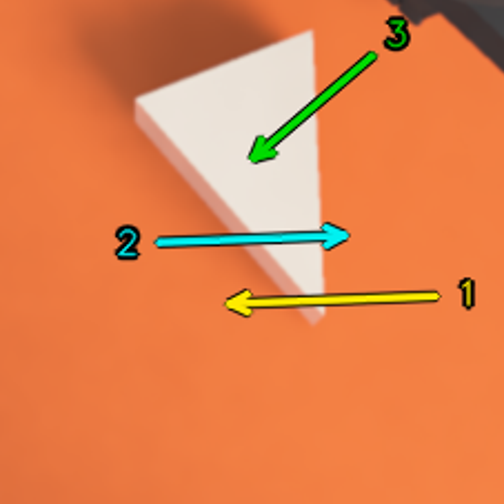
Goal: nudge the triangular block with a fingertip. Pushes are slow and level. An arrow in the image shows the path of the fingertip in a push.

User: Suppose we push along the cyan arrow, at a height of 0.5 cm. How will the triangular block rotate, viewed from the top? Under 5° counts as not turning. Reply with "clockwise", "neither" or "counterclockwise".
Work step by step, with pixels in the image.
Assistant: The push goes from (159, 242) to (343, 235).
In the image, it goes mostly right.
The center of mass is at (253, 158). Projected to the push's height, it's at (251, 164).
The push's line passes below the center of mass.
Pushing right, below the center of mass, turns it counterclockwise.
Answer: counterclockwise
